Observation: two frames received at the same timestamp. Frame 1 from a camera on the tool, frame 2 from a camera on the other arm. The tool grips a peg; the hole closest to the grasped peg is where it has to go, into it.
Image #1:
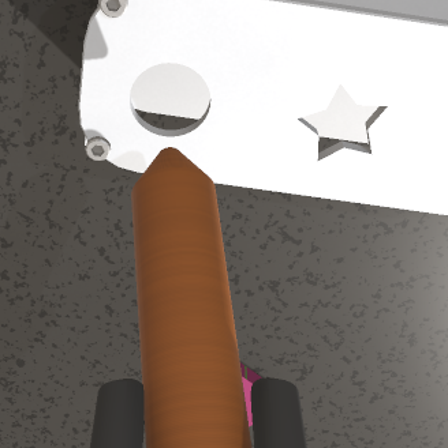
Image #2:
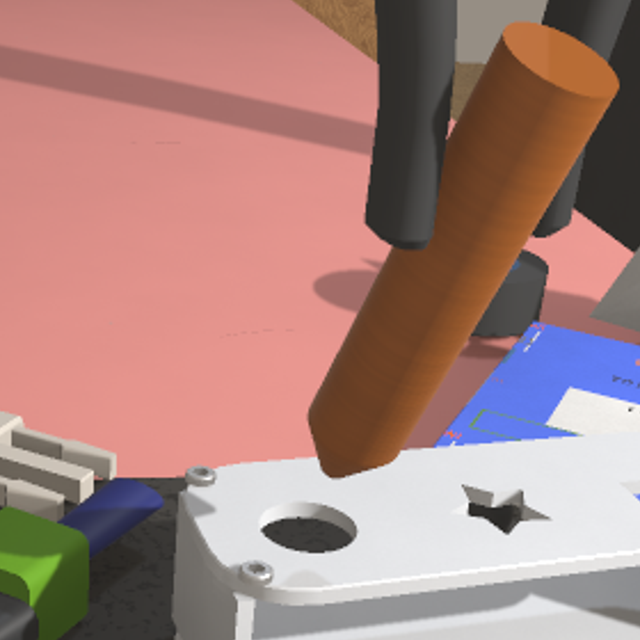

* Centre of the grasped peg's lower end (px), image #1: x=169, y=153
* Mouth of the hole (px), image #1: x=169, y=100
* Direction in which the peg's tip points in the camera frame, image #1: [-0.07, -0.81, 0.59]
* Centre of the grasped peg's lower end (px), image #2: x=332, y=469
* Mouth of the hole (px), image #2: x=308, y=526
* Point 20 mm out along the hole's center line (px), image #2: x=319, y=427
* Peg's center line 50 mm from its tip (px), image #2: x=457, y=245
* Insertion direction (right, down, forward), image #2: [-0.09, 0.88, 0.47]
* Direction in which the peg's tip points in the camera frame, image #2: [-0.35, 0.65, 0.67]
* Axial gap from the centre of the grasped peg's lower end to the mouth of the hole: 14 mm
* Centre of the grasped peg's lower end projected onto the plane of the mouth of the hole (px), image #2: x=323, y=540
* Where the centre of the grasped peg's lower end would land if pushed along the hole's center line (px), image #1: x=171, y=122
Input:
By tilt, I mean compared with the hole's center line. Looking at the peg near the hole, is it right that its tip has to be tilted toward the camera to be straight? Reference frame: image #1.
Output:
No
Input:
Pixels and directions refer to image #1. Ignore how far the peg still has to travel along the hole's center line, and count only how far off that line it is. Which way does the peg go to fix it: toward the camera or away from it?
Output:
Toward the camera, 5 mm.
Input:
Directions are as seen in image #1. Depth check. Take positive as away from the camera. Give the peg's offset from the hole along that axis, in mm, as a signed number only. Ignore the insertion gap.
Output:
+5
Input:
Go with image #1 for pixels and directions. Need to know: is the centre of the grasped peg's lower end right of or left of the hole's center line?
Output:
Right
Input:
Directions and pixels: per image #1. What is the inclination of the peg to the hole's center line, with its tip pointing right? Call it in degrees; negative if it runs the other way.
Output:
-7
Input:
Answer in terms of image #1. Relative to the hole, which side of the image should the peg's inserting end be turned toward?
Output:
Right
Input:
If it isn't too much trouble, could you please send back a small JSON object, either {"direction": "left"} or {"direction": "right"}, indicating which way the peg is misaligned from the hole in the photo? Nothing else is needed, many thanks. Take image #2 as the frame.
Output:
{"direction": "right"}
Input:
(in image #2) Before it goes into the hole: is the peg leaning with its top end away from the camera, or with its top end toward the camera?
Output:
toward
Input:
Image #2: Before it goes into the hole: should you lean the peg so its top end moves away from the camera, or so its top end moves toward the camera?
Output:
away
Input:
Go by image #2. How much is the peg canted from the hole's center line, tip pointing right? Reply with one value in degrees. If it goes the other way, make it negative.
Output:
-17
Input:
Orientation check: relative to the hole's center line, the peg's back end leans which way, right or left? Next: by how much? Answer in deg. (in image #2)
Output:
Right, 17 degrees
